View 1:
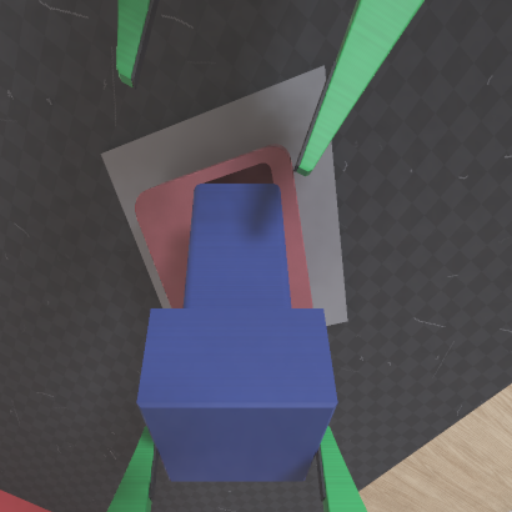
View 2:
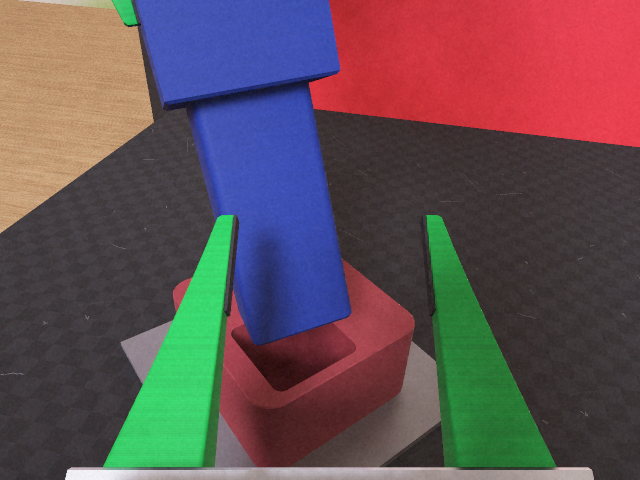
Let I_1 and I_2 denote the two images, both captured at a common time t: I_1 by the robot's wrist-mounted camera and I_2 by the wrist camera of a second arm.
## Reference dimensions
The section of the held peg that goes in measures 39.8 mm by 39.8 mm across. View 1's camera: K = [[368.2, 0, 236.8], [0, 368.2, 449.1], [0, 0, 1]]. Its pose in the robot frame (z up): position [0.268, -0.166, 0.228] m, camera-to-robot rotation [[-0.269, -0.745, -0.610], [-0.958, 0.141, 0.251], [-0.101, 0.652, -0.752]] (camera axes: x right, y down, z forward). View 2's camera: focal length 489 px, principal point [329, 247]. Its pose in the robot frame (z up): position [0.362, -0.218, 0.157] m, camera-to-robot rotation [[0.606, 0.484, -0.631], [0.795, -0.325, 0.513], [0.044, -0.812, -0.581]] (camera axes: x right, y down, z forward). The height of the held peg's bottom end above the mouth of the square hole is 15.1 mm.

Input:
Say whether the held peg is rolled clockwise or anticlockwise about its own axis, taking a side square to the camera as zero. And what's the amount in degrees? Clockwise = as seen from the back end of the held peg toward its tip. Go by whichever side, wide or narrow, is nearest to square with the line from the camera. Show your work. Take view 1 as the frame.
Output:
Across its tip, its midline runs from [199, 226] to [274, 226]
Square to the camera, that would run from [199, 226] to [274, 226]
So it's rolled about 0°
Answer: 0 degrees
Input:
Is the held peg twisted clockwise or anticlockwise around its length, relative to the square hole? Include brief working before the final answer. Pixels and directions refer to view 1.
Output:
Across its tip, its midline runs from [199, 226] to [274, 226]
Matched to the square hole, that would run from [202, 236] to [274, 215]
So it's rolled about 17° clockwise
Answer: clockwise
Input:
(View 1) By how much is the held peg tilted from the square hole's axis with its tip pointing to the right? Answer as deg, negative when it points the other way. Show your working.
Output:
Tip at [237, 226]
50 mm back along its center line: [237, 295]
If it were straight, that would be at [224, 250]
The difference has a component of 11.1 px to the right
At about 2.38 px/mm, that's 11.1 / 2.38 = 4.7 mm
Its back end leans asin(4.7 / 50) = 5° that way, so its tip points to the left
Answer: -5
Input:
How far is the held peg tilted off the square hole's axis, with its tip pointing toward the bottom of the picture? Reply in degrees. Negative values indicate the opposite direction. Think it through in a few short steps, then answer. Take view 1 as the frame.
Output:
Tip at [237, 226]
50 mm back along its center line: [237, 295]
If it were straight, that would be at [224, 250]
The difference has a component of 47.5 px toward the bottom of the picture
At about 2.55 px/mm, that's 47.5 / 2.55 = 18.6 mm
Its back end leans asin(18.6 / 50) = 22° that way, so its tip points toward the top of the picture
Answer: -22
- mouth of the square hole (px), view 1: [240, 220]
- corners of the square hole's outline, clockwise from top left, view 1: [191, 187], [269, 160], [285, 251], [215, 270]
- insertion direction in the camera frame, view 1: [0.10, -0.65, 0.75]
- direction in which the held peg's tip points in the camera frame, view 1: [0.00, -0.89, 0.46]
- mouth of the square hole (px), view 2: [293, 340]
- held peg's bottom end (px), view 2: [293, 314]
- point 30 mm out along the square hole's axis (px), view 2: [293, 286]
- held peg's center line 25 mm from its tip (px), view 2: [280, 257]
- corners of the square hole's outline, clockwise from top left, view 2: [227, 331], [304, 296], [360, 348], [278, 395]
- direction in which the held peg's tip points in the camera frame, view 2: [0.18, 0.94, 0.29]
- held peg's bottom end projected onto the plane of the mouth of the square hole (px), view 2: [293, 340]
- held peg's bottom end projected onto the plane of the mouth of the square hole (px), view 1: [240, 220]
